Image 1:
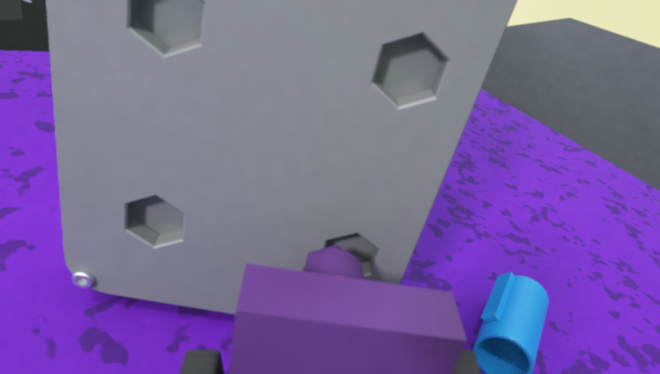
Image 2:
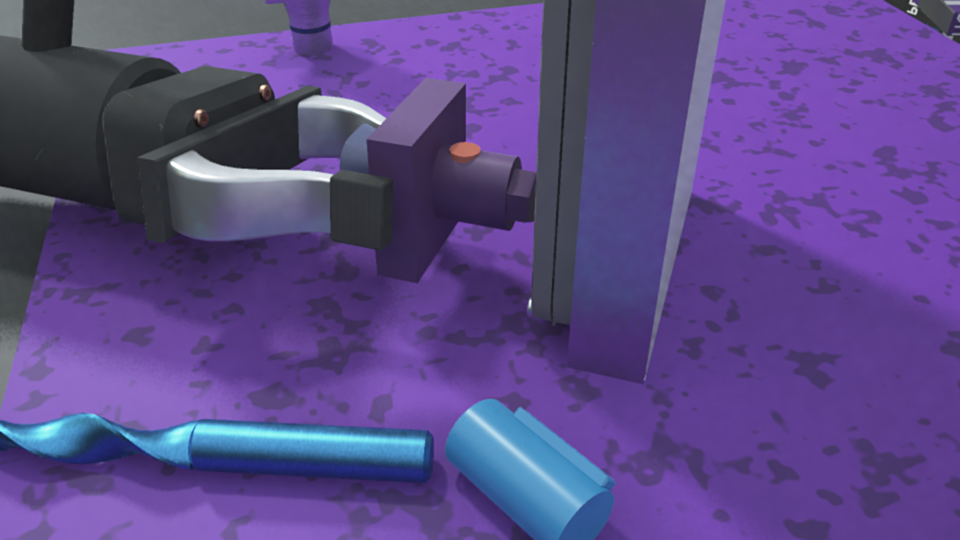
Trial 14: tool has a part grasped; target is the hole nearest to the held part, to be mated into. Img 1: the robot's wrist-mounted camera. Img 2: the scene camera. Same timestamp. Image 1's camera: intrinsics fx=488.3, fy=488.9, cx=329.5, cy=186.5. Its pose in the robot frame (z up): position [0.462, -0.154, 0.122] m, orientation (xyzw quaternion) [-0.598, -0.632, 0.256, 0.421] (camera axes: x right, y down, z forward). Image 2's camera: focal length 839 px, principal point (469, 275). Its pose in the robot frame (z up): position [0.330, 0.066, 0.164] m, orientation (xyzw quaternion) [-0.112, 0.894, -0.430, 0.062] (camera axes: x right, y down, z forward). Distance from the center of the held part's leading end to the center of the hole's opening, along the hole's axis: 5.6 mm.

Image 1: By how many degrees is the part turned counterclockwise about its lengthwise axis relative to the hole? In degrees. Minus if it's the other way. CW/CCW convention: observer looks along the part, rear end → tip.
3

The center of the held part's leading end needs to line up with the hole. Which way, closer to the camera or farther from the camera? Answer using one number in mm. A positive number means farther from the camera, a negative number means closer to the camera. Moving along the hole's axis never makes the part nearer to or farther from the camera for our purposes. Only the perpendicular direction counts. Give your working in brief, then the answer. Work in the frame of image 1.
Image 1: tip at (331, 266), hole at (349, 257)
Image 2: tip at (535, 197), hole at (549, 213)
Let g be the gap along the axis, d the offset away from image 1's camera, and s the offset to the right in image 1
s ≈ -5.0 mm
In image 1 it looks 2.1 mm out along the axis: 0.65 g + 0.76 d + 0.02 s = 2.1
In image 2 it looks 4.7 mm out along the axis: 0.98 g - 0.06 d + 0.17 s = 4.7
Solving: g = 5.5 mm, d = -1.9 mm
Answer: 1.9

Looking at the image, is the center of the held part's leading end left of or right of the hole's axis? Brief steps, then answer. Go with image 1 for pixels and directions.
Tip at (331, 266), hole at (349, 257)
Gap along the axis ≈ 5.6 mm
Pushed straight in, it lands at (331, 253)
Its miss has a component of 18.0 px left
Scale that way ≈ 3.59 px/mm
Offset = 18.0 / 3.59 = 5.0 mm
Answer: Left
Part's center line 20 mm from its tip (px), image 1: (331, 324)
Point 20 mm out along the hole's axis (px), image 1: (352, 311)
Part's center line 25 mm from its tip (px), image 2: (449, 183)
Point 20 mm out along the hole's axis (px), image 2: (479, 200)
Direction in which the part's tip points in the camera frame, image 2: [0.95, 0.19, -0.26]
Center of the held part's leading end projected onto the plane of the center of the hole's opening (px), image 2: (554, 201)
